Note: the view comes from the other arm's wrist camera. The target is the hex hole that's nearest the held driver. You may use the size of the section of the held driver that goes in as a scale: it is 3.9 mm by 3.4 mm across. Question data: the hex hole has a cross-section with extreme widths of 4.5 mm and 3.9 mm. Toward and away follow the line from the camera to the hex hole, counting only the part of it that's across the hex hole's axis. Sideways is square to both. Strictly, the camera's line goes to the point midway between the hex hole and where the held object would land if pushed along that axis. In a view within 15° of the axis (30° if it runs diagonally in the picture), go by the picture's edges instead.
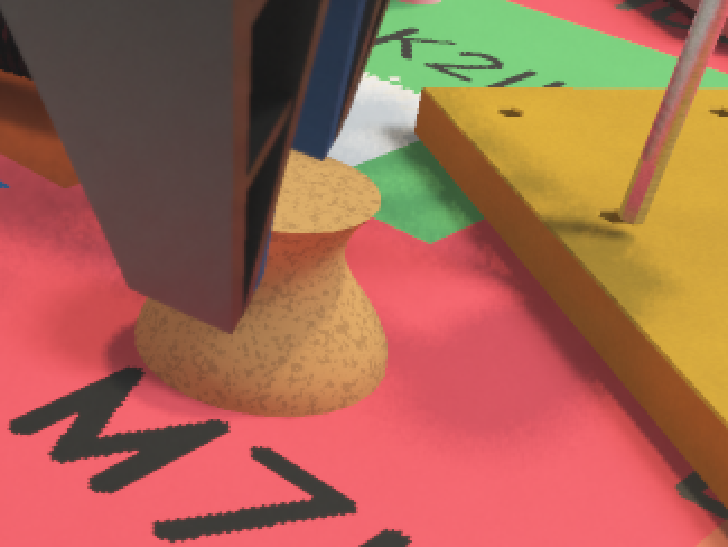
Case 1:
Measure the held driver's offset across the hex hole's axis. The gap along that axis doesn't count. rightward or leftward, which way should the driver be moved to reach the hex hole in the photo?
leftward
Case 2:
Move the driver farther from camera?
Yes
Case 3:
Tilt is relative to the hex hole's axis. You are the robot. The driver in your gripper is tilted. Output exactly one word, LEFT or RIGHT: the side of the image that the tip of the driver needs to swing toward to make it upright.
RIGHT
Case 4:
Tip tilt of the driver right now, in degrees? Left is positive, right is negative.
+6°
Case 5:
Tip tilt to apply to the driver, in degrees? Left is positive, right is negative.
-6°
